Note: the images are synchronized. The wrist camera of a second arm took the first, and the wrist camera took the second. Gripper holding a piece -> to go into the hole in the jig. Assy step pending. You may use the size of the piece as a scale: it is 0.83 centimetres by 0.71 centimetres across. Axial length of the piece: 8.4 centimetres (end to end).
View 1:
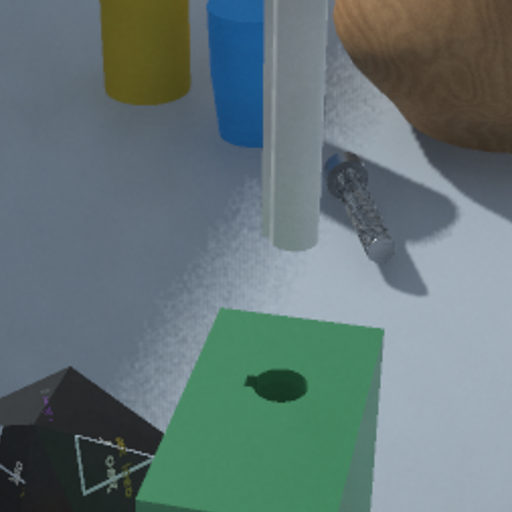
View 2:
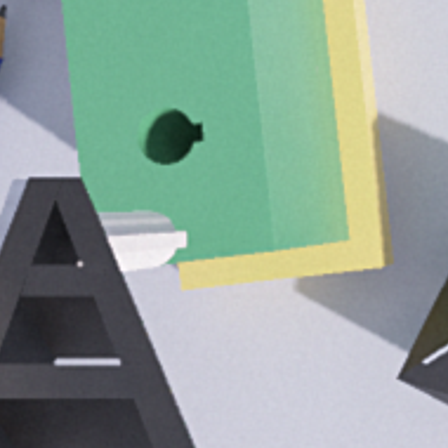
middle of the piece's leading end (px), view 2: (149, 239)
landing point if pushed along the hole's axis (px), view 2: (185, 236)
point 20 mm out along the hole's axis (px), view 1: (283, 267)

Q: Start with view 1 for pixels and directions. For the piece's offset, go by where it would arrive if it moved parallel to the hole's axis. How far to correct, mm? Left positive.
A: 1.4 mm

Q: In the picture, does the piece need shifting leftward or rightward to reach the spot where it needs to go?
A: It needs shifting leftward.

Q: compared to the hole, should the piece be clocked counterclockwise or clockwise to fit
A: counterclockwise

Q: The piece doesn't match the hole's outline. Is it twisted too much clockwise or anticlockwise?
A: clockwise
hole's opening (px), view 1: (280, 385)

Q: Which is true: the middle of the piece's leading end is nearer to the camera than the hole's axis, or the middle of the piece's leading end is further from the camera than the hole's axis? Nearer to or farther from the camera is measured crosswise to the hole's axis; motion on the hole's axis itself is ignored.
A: further

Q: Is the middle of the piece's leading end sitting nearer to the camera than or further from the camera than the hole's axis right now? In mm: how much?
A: further, 14.2 mm
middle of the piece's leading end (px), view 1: (294, 239)
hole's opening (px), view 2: (166, 136)

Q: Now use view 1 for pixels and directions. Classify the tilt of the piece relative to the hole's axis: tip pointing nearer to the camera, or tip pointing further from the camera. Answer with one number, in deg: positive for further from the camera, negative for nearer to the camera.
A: 0
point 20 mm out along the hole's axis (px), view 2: (118, 128)
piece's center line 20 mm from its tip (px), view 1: (297, 113)
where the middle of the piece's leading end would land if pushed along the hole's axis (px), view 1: (291, 329)

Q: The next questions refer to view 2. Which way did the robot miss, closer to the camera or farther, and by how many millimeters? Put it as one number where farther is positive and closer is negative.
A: -3.5 mm

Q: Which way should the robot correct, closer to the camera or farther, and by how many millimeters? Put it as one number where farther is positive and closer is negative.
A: +3.5 mm
